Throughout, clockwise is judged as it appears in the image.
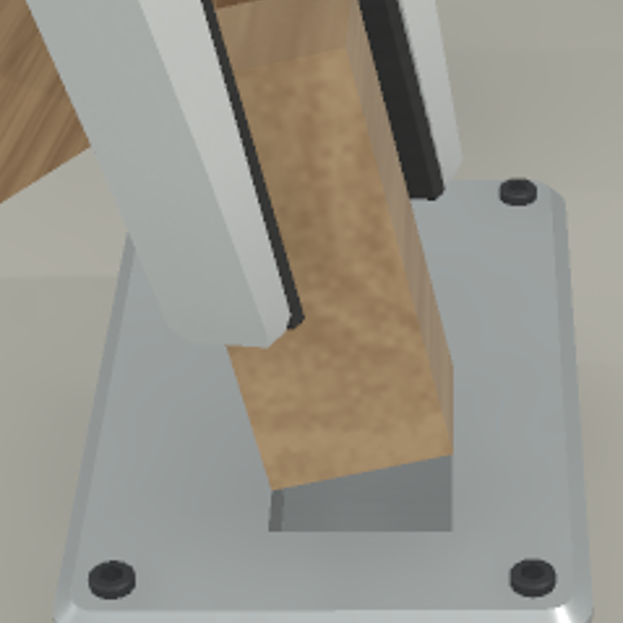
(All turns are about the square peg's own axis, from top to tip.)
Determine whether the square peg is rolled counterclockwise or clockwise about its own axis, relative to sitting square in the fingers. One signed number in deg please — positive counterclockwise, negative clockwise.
31

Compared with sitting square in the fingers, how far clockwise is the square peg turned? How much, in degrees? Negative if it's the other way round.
-31
